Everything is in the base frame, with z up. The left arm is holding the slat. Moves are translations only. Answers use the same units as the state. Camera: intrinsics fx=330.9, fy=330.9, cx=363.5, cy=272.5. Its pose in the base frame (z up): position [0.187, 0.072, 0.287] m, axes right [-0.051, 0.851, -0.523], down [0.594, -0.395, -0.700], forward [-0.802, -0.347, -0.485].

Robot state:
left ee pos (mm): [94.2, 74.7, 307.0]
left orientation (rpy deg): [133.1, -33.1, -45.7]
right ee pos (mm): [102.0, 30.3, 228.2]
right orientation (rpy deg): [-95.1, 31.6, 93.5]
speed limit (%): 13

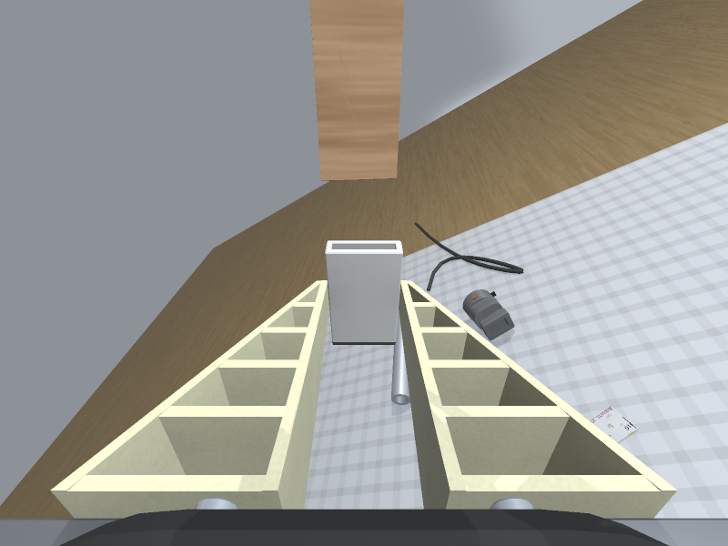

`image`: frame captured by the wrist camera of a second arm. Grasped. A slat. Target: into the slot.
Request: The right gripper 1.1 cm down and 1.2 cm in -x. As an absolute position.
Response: [90.0, 30.3, 217.2]
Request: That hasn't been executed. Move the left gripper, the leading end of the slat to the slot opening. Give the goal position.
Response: [90.7, 63.9, 287.2]
